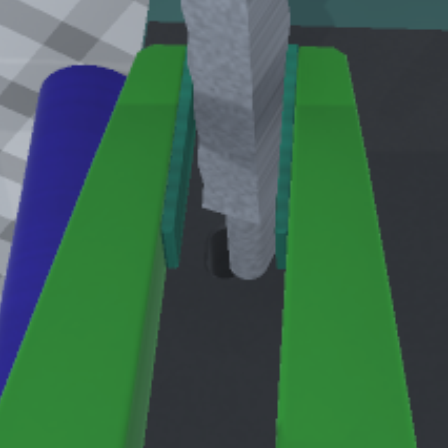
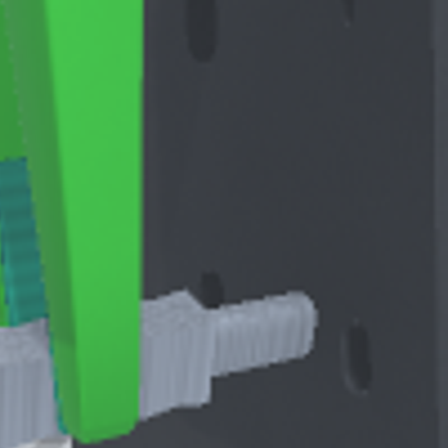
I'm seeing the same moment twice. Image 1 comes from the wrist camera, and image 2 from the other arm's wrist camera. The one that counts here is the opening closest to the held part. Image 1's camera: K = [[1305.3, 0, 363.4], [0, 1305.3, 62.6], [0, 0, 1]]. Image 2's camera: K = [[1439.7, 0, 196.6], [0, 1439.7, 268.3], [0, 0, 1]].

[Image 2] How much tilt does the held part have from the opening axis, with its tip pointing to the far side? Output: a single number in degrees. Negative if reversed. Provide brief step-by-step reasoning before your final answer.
Tip at (302, 323)
20 mm back along its center line: (105, 366)
If it were straight, that would be at (102, 355)
The difference has a component of 0.9 px to the near side
At about 4.56 px/mm, that's 0.9 / 4.56 = 0.2 mm
Its rear end leans asin(0.2 / 20) = 1° that way, so its tip points to the far side
So: +1

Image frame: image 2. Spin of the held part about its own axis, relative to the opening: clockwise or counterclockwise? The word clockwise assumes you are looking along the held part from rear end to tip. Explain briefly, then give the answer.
Across its tip, its midline runs from (298, 352) to (307, 294)
Matched to the opening, that would run from (305, 356) to (300, 290)
So it's rolled about 20° clockwise
So: clockwise

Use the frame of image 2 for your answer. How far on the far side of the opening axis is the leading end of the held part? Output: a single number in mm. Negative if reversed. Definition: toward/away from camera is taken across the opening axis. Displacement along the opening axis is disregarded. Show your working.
Image 2: tip at (302, 323), opening at (355, 358)
Image 1: tip at (254, 256), opening at (227, 250)
Let g be the gap along the axis, d the offset away from image 2's camera, and s the offset downward in image 2
s ≈ -3.9 mm
In image 2 it looks 4.2 mm out along the axis: 0.84 g + 0.54 d + 0.01 s = 4.2
In image 1 it looks 2.7 mm across the axis (right is positive): 0.99 d - 0.14 s = 2.7
Solving: g = 3.6 mm, d = 2.2 mm
So: +2.2

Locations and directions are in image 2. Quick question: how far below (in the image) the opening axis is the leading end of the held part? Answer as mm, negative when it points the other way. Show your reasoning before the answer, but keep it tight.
Tip at (302, 323), opening at (355, 358)
Gap along the axis ≈ 3.6 mm
Pushed straight in, it lands at (336, 318)
Its miss has a component of 42.4 px toward the top of the picture
Scale that way ≈ 10.94 px/mm
Offset = 42.4 / 10.94 = 3.9 mm
So: -3.9

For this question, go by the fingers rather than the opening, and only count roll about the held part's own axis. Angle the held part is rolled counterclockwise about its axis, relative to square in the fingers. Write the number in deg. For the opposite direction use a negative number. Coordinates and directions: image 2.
-20

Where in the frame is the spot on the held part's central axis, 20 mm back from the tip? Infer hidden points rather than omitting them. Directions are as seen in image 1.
(245, 120)

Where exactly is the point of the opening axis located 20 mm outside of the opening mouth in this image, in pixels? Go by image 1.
(219, 126)

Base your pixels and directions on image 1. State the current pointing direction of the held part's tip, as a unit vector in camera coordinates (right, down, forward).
[-0.02, 0.72, 0.69]

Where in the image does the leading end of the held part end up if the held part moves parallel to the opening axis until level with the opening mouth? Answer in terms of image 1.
(254, 277)
